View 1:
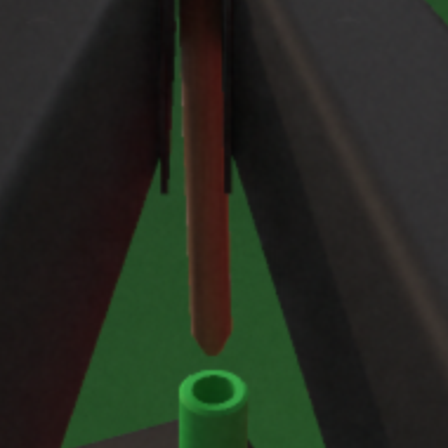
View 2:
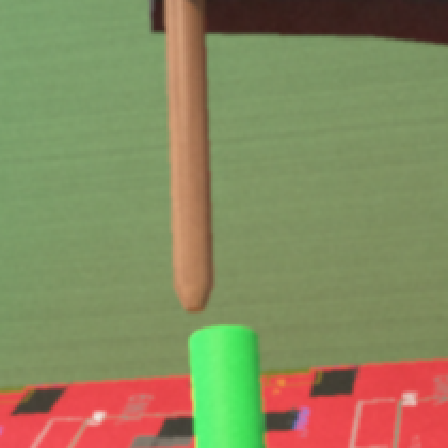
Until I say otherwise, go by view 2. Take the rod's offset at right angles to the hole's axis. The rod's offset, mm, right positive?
-2.7 mm
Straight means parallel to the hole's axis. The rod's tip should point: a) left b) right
b
